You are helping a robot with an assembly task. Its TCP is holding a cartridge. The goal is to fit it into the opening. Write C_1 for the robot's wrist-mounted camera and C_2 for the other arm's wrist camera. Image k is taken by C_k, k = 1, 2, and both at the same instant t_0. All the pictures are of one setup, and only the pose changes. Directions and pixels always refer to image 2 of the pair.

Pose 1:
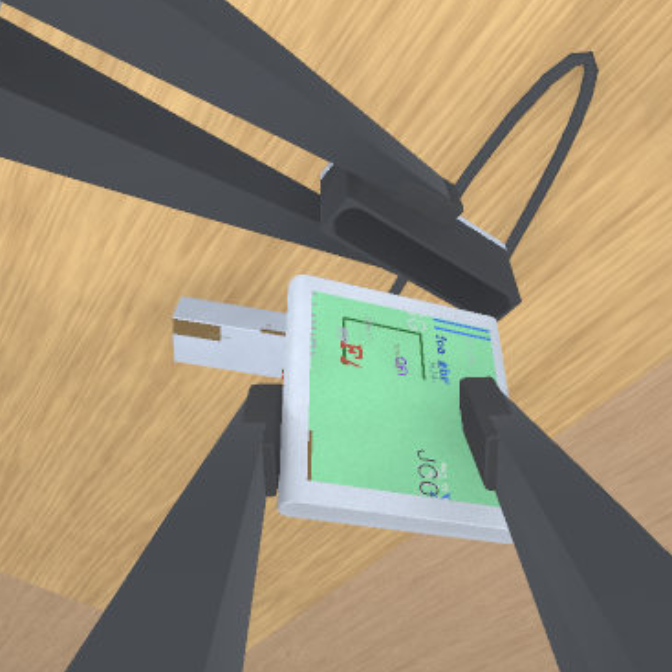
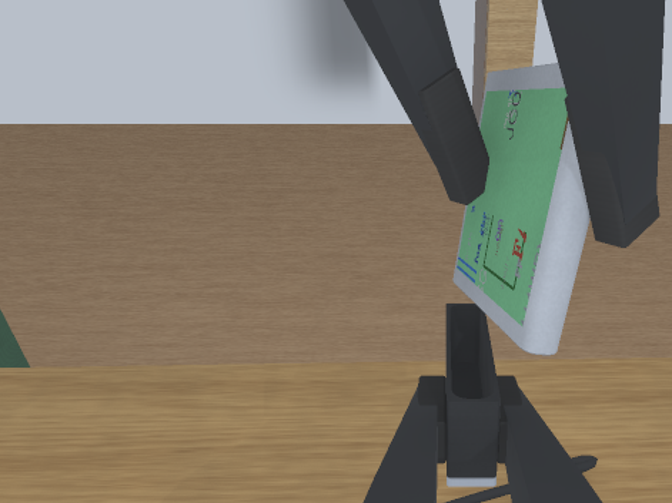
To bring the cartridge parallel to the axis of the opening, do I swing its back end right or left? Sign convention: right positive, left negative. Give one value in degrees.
-8
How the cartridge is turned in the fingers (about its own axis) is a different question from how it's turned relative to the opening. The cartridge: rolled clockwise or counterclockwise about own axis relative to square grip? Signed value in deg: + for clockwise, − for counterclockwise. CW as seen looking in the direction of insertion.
21
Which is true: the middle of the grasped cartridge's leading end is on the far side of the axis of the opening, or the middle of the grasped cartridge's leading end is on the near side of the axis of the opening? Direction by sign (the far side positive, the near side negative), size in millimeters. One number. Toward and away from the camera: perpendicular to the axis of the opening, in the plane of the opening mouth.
-6
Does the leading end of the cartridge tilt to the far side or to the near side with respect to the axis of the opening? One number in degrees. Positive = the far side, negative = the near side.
-6
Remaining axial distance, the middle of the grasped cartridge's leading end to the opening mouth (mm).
13 mm

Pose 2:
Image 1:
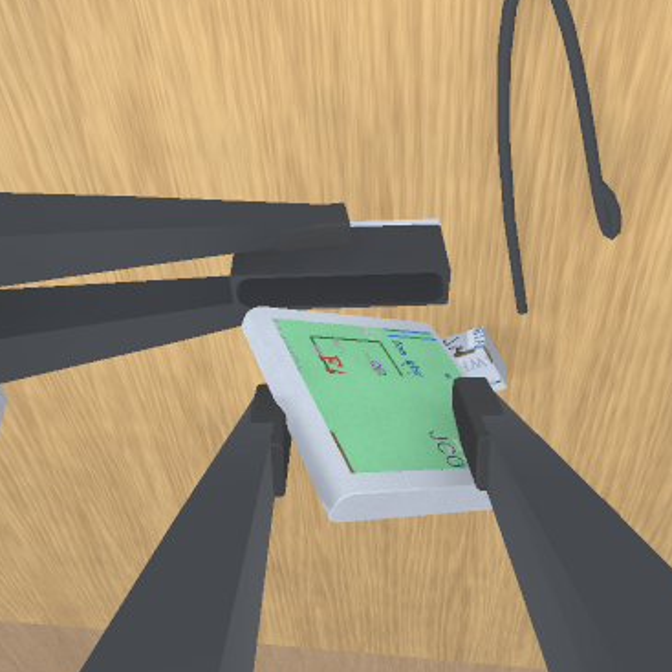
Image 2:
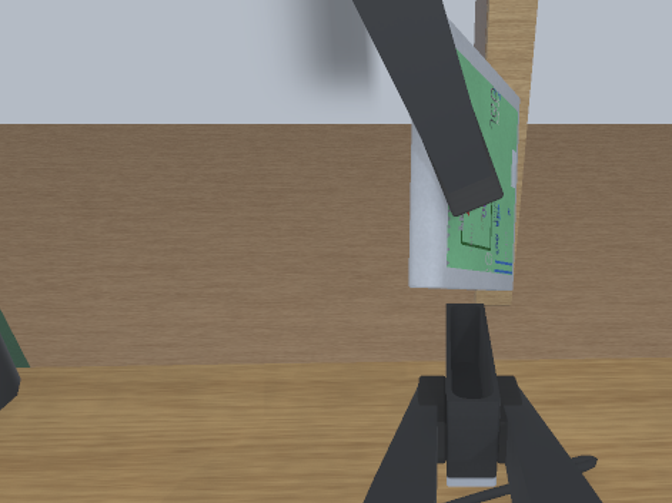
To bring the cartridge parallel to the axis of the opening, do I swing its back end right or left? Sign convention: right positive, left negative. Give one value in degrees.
0
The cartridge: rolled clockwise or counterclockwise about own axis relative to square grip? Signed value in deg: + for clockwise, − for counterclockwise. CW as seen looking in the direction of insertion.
25
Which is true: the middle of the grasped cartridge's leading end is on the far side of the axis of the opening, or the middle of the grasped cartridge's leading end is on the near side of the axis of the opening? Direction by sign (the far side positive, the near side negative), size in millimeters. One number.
0
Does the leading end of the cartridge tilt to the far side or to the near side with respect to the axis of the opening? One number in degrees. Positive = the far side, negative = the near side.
-21
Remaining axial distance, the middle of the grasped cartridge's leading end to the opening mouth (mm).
17 mm

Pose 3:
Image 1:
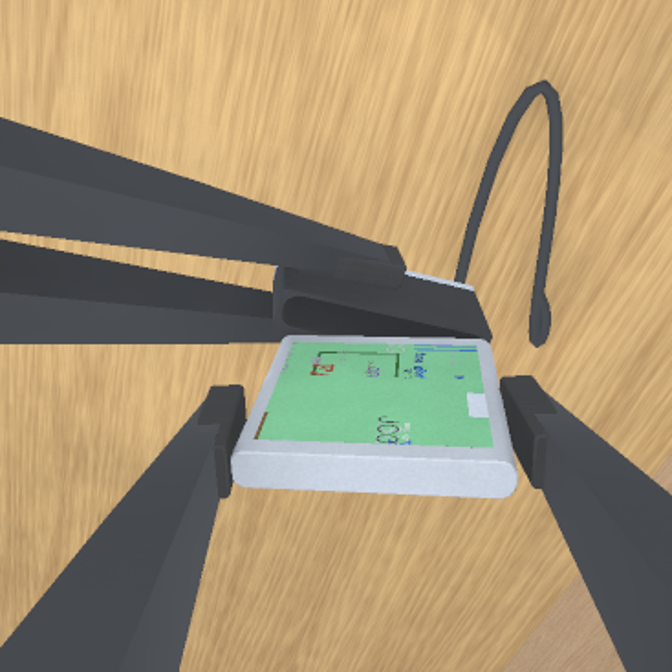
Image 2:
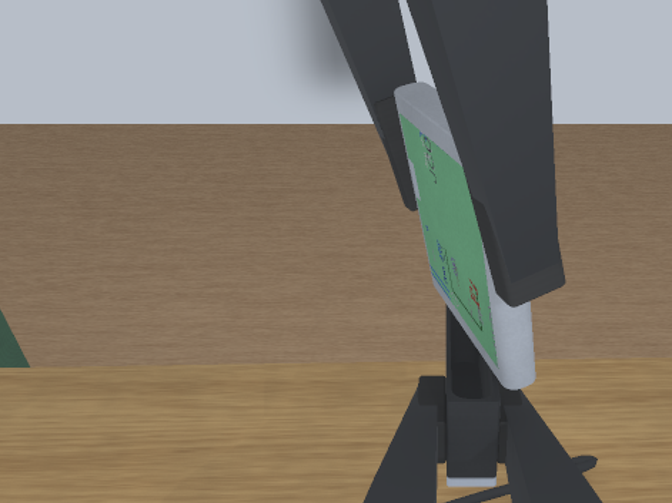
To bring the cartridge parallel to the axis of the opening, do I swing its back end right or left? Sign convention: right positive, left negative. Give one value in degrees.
8
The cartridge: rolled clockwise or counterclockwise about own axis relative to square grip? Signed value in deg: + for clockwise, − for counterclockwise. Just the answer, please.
0
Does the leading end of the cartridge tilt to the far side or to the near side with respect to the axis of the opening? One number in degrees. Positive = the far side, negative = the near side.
14
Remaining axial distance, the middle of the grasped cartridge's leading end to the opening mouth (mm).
6 mm
